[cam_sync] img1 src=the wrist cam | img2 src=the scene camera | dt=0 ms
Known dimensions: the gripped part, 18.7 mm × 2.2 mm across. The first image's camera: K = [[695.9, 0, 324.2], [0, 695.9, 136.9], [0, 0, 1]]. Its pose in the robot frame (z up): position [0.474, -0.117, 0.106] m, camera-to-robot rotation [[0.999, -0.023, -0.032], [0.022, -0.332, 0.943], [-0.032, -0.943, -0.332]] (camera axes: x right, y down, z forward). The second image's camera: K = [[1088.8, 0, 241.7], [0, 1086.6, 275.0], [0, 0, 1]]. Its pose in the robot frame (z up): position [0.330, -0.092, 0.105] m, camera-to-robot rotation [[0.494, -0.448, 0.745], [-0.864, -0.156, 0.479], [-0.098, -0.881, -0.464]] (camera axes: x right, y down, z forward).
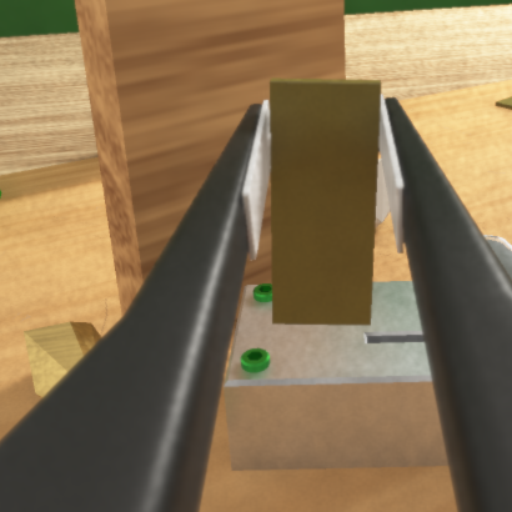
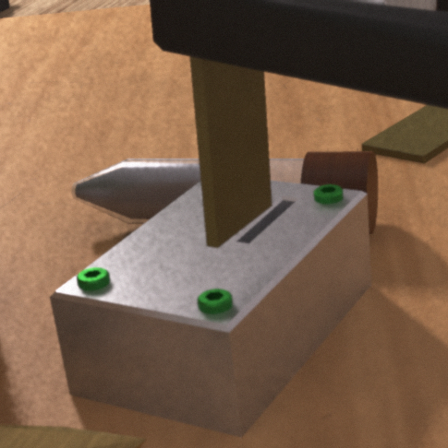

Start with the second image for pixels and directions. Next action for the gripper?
Swing the gripped part's back end 2.0° towards the camera, pivoting on its leading end. Move the gripped part 5 mm right and 19 mm away from the camera. Then guide it straight in.
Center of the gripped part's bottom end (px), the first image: [321, 322]
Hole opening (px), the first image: [414, 336]
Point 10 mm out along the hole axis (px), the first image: [415, 293]
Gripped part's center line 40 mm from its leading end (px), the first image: [324, 124]
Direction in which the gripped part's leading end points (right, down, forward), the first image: [-0.01, 0.94, 0.34]
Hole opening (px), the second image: [265, 218]
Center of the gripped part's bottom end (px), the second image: [240, 226]
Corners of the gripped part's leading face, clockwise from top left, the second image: [206, 247], [261, 205], [272, 206], [218, 249]
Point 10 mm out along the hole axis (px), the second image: [261, 168]
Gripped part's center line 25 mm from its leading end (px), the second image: [229, 79]
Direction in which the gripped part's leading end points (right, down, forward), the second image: [0.07, 0.90, 0.43]
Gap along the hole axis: 8 mm
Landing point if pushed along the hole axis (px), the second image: [245, 267]
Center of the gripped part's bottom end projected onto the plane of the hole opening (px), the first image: [323, 356]
